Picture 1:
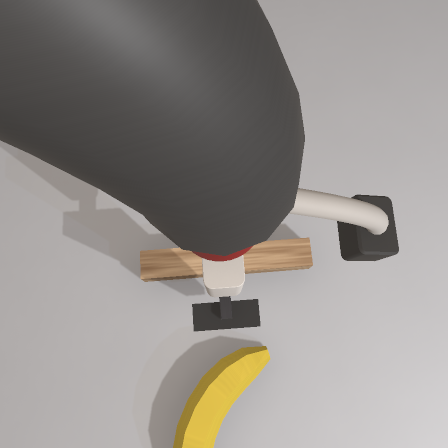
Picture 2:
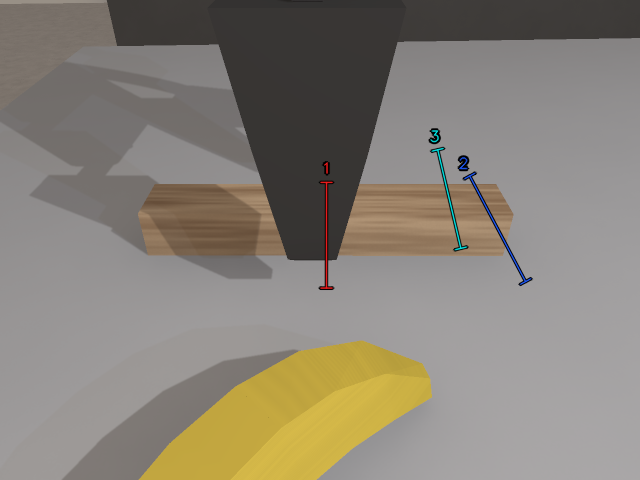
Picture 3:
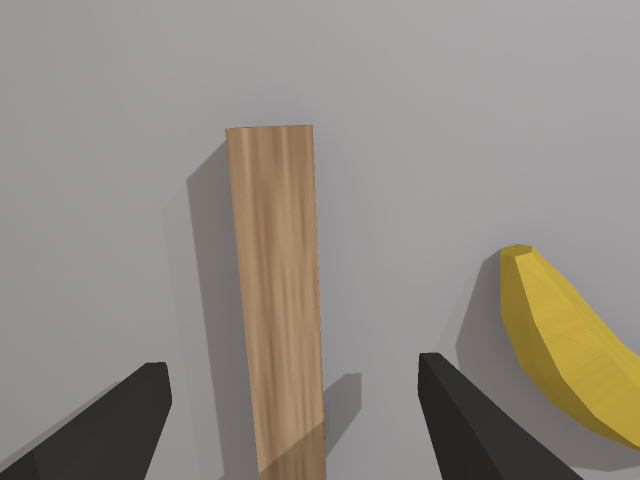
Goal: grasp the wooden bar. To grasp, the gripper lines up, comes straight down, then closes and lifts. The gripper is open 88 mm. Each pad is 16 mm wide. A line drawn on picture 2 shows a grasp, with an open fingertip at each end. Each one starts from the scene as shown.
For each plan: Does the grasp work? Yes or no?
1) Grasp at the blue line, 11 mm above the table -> Yes
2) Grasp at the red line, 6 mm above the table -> Yes
